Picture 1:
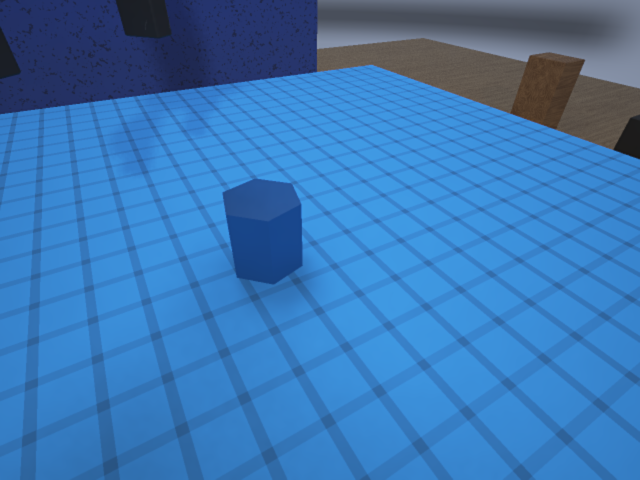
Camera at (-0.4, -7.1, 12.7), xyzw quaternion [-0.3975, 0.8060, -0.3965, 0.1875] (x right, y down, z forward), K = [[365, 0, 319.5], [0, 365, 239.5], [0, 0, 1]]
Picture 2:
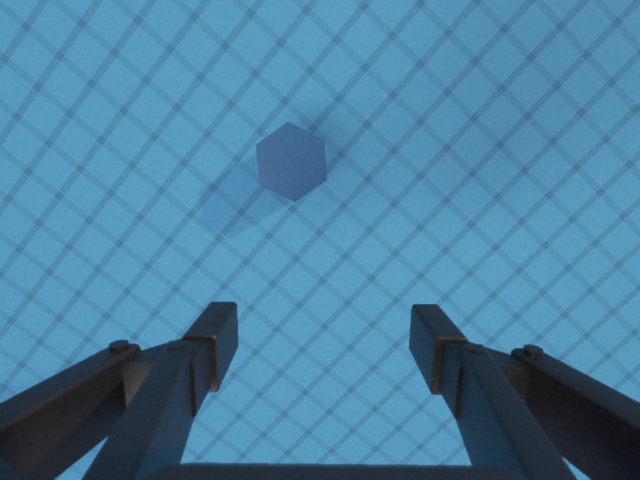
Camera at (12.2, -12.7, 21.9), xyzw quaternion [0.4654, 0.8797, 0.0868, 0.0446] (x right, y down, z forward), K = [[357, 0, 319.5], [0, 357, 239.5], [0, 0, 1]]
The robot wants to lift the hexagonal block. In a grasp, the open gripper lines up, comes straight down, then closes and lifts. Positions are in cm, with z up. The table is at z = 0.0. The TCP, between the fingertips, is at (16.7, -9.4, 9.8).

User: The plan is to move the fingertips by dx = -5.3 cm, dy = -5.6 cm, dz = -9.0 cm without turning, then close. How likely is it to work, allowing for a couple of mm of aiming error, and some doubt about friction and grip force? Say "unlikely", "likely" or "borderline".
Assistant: borderline

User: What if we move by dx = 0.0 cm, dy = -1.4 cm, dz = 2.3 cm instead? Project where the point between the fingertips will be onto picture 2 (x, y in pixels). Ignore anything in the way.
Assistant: (286, 336)

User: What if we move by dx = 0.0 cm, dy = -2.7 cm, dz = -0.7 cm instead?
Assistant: (263, 279)
